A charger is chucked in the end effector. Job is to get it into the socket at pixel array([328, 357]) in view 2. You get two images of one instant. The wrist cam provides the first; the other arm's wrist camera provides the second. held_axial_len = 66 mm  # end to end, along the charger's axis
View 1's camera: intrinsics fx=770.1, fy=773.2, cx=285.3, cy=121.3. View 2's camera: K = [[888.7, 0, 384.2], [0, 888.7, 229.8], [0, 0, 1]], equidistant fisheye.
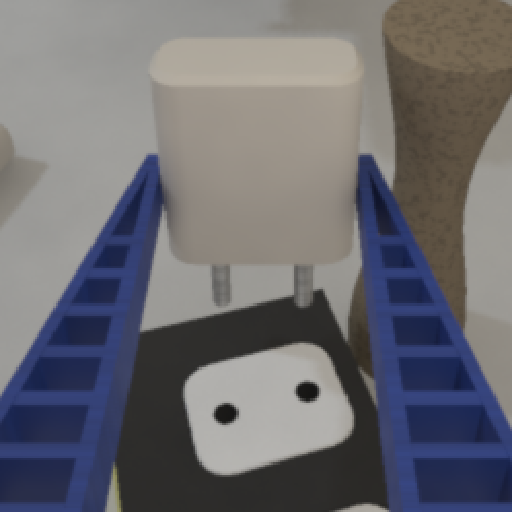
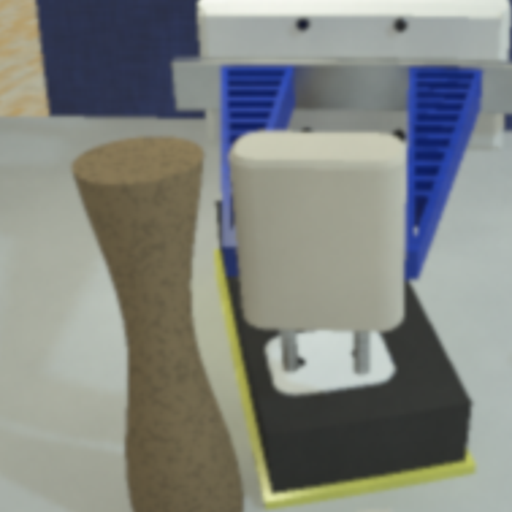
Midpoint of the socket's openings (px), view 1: [267, 402]
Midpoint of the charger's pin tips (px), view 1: [262, 301]
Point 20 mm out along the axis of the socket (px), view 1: [264, 343]
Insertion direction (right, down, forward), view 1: [0.02, 0.82, 0.57]
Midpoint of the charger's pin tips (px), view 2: [326, 370]
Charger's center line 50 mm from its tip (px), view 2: [319, 206]
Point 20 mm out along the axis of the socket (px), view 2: [327, 301]
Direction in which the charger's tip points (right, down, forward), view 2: [-0.01, 0.86, 0.52]
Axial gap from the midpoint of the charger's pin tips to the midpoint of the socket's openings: 11.4 mm
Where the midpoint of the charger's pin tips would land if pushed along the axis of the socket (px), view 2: [327, 402]
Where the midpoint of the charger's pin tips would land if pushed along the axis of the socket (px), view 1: [264, 333]
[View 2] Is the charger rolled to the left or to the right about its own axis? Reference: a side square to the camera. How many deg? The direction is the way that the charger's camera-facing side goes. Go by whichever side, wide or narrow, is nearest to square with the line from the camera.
Left, 7°
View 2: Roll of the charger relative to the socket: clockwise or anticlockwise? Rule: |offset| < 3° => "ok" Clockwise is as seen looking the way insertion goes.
Clockwise
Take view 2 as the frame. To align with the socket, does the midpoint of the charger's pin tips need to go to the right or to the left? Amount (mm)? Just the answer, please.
Right, 0.8 mm
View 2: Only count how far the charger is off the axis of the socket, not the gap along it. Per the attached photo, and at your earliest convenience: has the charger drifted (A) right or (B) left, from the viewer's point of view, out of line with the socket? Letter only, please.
B
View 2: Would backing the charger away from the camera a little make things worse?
No
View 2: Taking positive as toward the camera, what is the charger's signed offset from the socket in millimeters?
+19.4 mm
